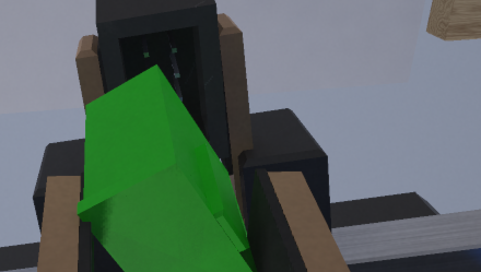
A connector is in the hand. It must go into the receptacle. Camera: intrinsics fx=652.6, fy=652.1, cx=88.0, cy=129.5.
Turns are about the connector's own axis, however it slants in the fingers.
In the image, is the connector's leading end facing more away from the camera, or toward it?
away
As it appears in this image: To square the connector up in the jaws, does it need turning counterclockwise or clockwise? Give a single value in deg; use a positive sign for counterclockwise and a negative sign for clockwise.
-31.6
